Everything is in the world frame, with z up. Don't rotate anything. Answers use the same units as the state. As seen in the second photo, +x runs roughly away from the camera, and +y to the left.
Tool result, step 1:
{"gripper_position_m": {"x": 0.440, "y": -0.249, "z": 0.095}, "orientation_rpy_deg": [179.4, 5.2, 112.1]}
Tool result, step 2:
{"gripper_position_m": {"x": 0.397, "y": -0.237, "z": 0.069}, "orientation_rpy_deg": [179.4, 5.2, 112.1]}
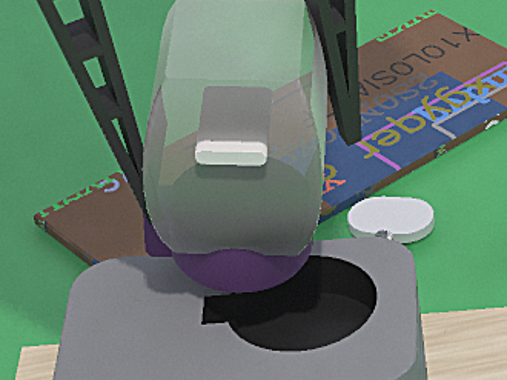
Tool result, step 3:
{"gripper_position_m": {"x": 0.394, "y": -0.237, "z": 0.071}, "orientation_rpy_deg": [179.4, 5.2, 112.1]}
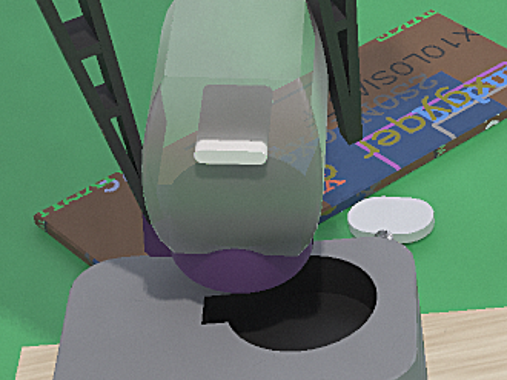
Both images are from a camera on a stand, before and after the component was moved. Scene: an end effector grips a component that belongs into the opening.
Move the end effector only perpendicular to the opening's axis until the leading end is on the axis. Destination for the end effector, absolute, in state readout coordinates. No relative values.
{"x": 0.383, "y": -0.249, "z": 0.071}
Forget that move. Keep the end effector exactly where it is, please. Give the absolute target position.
{"x": 0.394, "y": -0.237, "z": 0.071}
